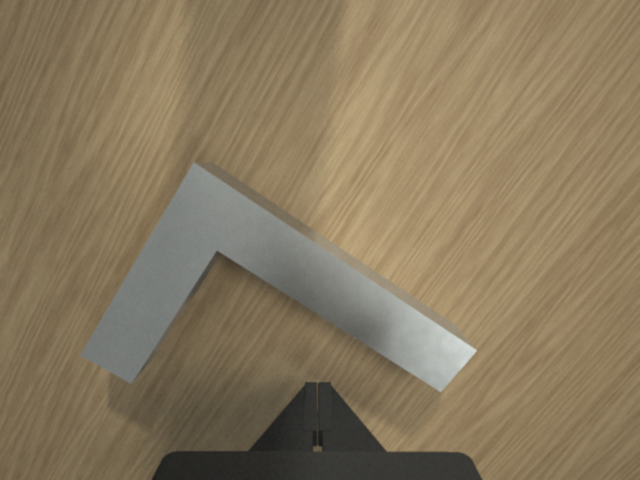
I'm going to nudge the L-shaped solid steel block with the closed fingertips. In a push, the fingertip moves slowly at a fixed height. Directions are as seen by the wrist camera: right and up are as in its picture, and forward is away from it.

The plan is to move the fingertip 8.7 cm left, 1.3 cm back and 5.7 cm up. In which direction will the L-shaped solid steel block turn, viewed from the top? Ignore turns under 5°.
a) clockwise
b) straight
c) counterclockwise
a
